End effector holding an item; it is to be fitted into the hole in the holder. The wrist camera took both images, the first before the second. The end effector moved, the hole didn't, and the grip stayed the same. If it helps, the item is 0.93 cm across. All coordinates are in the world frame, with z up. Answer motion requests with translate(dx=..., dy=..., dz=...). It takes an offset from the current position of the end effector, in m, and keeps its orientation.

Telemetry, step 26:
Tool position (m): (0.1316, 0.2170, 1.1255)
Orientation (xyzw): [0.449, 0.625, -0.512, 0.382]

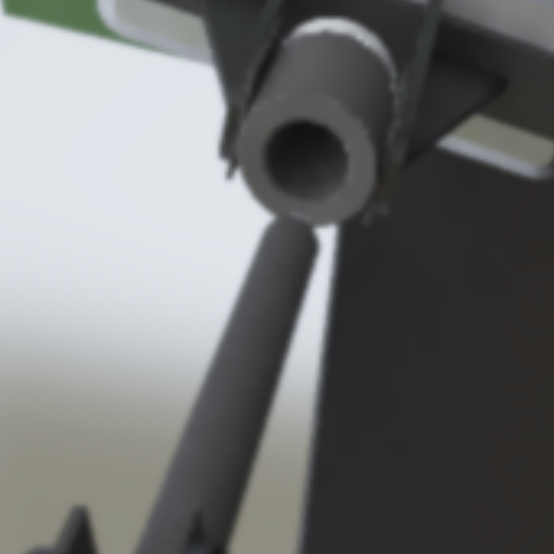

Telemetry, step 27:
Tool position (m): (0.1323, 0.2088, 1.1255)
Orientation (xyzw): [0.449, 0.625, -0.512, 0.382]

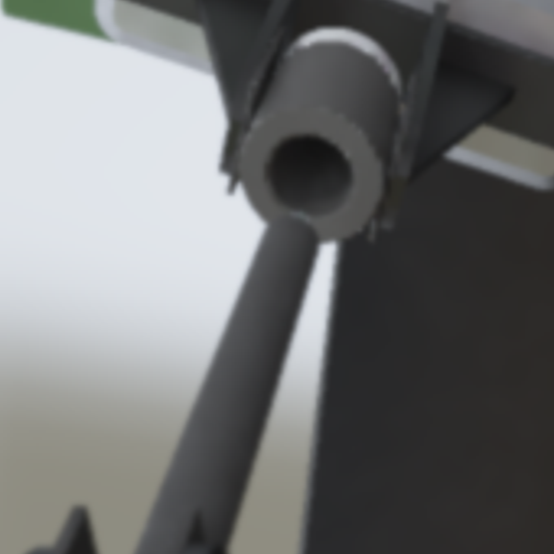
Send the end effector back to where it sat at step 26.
translate(dx=-0.0007, dy=0.0082, dz=0.0000)
